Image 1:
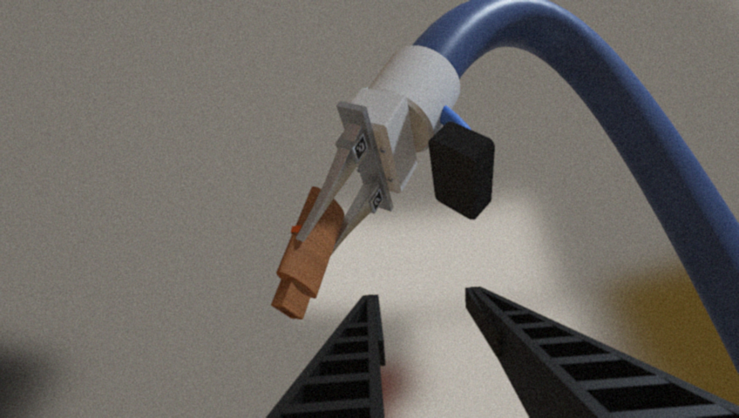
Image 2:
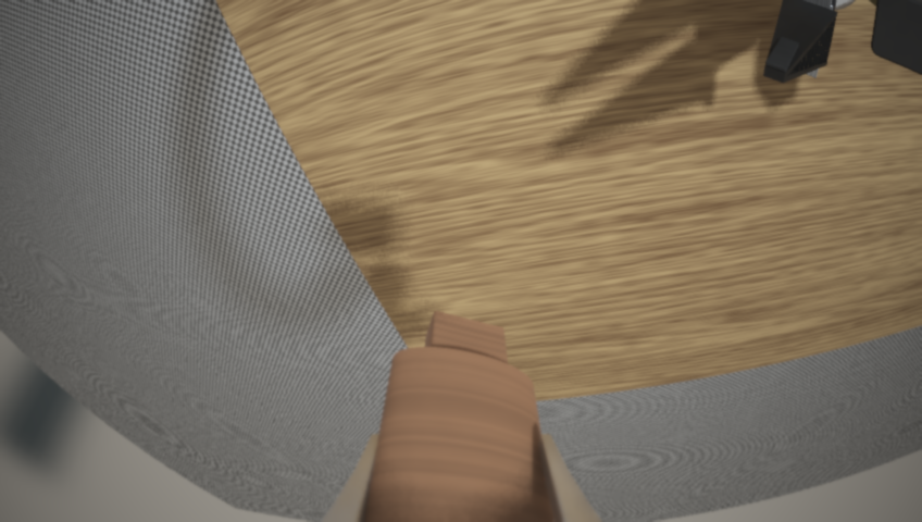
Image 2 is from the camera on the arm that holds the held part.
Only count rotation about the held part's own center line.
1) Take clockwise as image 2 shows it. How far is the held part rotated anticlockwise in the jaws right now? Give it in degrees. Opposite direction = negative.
-17
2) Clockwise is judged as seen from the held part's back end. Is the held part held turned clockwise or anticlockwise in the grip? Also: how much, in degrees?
clockwise, 17°
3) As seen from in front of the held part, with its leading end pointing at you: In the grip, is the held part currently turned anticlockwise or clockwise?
anticlockwise
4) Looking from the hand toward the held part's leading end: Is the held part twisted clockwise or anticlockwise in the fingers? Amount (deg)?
clockwise, 17°
